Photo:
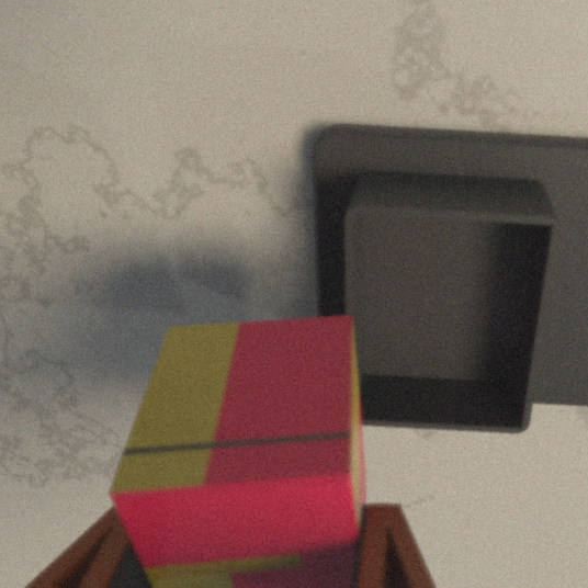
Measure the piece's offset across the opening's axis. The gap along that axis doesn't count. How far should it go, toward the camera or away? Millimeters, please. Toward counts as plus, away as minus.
+18.7 mm
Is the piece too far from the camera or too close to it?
Too far from the camera, by 18.7 mm.
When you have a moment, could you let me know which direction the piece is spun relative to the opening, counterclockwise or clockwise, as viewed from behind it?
Counterclockwise
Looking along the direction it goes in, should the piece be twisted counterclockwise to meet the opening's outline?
No.
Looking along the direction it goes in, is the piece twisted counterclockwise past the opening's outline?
Yes.
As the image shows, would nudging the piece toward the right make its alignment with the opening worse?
No
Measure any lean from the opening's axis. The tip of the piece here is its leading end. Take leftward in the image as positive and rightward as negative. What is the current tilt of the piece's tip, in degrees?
8°
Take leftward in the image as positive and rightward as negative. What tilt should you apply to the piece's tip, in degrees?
-8°
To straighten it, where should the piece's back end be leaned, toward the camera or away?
It should be leaned toward the camera.
